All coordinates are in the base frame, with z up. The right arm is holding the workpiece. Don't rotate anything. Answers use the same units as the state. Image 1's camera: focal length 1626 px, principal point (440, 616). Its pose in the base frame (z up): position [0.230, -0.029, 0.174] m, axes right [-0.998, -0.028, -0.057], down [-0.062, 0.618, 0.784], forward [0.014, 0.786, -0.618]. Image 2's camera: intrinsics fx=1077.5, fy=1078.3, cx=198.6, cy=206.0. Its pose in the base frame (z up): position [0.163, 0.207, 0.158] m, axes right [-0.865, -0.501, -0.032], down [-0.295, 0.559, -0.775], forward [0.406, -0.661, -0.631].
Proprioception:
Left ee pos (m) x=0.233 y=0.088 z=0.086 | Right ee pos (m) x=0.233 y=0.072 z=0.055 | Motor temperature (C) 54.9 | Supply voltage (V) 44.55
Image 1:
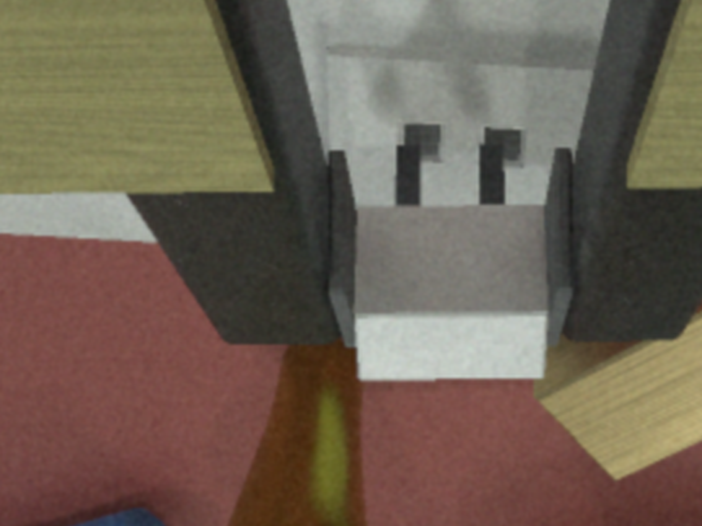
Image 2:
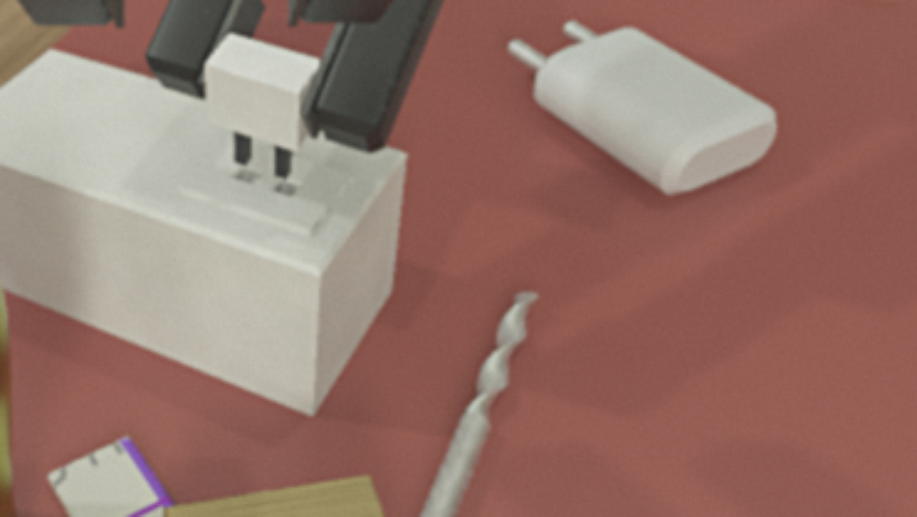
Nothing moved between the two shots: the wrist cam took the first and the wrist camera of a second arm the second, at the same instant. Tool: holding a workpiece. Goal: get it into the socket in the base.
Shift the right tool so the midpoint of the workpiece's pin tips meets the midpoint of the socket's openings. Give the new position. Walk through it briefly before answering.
Now at x=0.233 y=0.072 z=0.055
Move by x=-0.001 y=0.001 z=-0.002
x: 0.233 - 0.001 = 0.232
y: 0.072 + 0.001 = 0.073
z: 0.055 - 0.002 = 0.053
Answer: x=0.232 y=0.073 z=0.053
